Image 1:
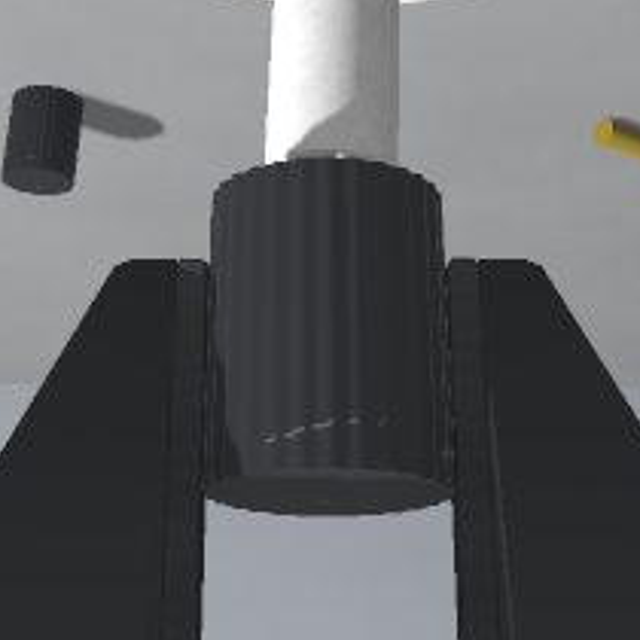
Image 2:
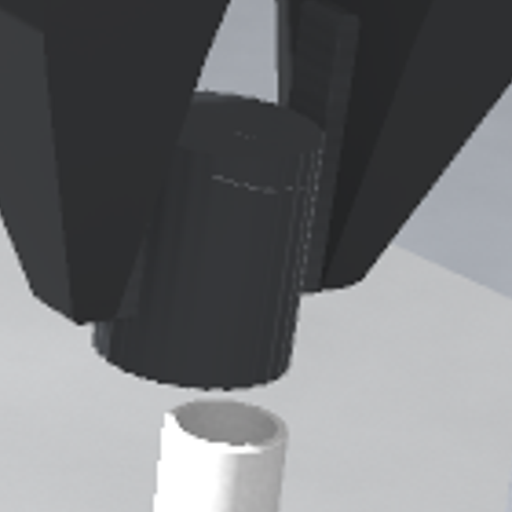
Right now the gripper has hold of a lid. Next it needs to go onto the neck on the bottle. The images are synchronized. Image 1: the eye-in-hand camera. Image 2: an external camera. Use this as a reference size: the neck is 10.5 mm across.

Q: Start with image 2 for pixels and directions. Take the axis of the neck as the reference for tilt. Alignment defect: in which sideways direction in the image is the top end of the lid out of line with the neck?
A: Right

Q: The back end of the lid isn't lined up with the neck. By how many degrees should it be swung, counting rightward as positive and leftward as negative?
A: -2°

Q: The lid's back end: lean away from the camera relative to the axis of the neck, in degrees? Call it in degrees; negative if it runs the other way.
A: 2

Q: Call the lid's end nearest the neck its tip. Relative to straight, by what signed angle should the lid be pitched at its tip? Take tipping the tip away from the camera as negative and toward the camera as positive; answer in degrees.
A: -2°

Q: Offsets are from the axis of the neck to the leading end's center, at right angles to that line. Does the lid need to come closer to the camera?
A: Yes.

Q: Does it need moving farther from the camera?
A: No.
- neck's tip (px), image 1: (330, 174)
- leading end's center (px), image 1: (326, 202)
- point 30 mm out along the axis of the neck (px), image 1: (317, 579)
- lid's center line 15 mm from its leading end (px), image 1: (327, 406)
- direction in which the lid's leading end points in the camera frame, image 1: [0.01, -0.88, 0.48]
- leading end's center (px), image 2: (191, 351)
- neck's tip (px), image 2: (226, 424)
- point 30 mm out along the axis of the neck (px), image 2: (265, 95)
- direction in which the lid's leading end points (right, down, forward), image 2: [-0.19, 0.93, 0.31]
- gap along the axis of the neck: 4.5 mm
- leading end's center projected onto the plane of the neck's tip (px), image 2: (186, 399)
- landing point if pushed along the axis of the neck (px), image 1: (328, 146)

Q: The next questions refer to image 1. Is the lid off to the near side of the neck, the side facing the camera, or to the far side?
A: near

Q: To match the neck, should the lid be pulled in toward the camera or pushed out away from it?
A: Pushed out

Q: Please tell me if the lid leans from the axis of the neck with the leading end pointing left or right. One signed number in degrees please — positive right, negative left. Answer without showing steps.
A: -2
